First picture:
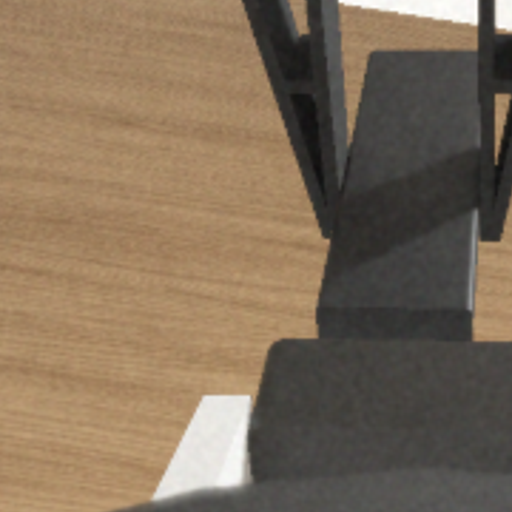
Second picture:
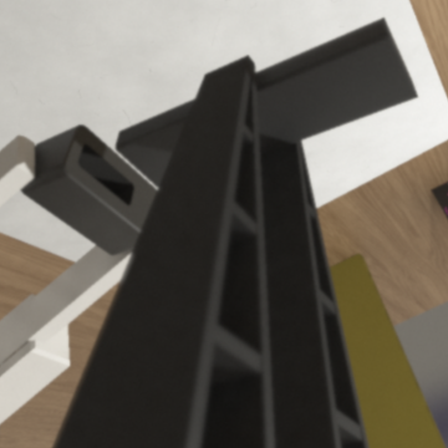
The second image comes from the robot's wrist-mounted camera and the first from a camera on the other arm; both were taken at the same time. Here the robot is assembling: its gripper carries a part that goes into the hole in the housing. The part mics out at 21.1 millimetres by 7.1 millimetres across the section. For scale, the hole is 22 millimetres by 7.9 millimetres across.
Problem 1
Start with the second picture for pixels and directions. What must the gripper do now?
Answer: It's lined up and straight, so push it straight in.
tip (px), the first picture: (394, 328)
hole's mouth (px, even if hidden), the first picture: (386, 388)
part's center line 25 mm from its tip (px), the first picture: (408, 221)
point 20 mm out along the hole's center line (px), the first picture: (399, 291)
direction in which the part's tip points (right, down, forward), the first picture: [-0.07, 0.63, -0.77]
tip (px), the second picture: (142, 161)
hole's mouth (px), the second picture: (107, 175)
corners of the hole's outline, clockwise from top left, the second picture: (84, 141), (135, 185), (130, 207), (76, 164)
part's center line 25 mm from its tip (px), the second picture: (220, 130)
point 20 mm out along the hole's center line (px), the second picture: (166, 152)
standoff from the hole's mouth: 12.0 mm
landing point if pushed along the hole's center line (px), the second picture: (107, 175)
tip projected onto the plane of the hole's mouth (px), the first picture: (386, 388)
